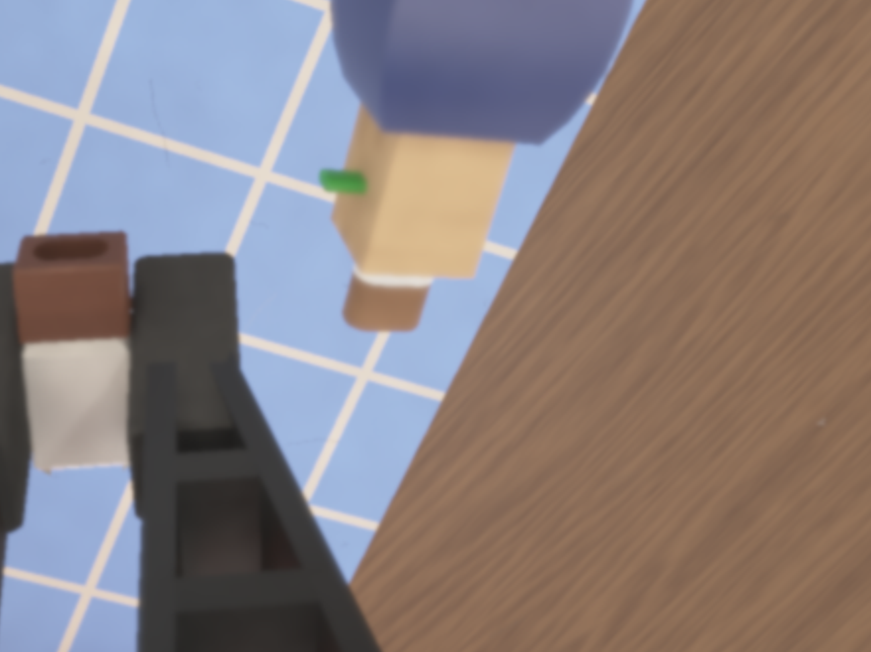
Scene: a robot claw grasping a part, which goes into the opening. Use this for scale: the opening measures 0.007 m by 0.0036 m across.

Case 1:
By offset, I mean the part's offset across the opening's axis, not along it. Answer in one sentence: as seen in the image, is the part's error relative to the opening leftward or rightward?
Its error is rightward.
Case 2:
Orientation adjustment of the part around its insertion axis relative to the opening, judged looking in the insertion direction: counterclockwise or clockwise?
clockwise
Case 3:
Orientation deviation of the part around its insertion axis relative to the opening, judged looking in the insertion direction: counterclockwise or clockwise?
counterclockwise
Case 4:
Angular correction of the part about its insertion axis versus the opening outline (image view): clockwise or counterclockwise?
clockwise
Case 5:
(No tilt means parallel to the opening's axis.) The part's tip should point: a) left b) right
b
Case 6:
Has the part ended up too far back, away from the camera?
No
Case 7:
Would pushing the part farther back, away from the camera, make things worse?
No
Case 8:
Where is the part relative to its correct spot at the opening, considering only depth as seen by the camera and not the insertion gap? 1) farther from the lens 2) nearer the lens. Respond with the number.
2
